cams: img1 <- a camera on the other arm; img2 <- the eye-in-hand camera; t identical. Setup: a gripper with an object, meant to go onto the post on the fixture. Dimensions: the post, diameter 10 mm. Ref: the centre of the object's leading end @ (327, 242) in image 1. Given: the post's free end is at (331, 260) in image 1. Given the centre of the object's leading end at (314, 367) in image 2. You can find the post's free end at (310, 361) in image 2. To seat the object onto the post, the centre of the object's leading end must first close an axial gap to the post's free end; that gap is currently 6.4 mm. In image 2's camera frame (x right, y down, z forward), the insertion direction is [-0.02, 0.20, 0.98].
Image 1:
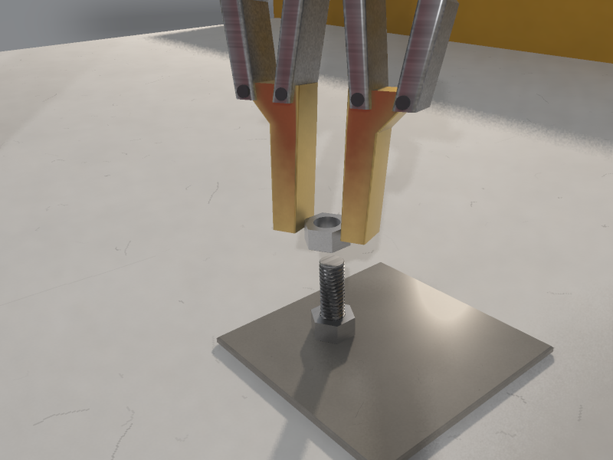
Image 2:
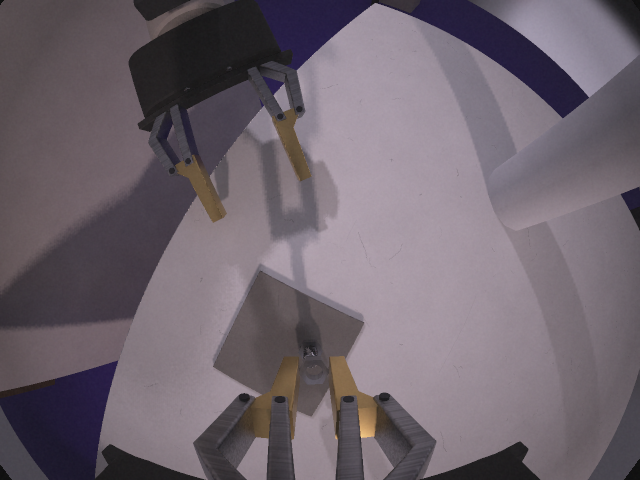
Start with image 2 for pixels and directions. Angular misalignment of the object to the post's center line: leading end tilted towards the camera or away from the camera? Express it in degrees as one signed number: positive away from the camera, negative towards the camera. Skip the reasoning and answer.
0
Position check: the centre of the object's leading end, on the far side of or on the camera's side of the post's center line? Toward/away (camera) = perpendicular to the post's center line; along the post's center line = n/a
Far side
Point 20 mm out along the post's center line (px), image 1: (330, 212)
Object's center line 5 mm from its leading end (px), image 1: (327, 230)
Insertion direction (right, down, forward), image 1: [0.03, 0.90, 0.43]
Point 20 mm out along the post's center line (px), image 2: (309, 371)
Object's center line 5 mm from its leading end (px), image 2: (314, 370)
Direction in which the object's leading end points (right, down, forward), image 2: [-0.02, 0.20, 0.98]
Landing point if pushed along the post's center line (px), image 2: (314, 364)
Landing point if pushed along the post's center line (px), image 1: (327, 257)
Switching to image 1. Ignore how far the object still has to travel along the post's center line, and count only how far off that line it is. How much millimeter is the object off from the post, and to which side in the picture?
1.5 mm to the left
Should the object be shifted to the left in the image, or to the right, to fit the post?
It should be shifted to the right.
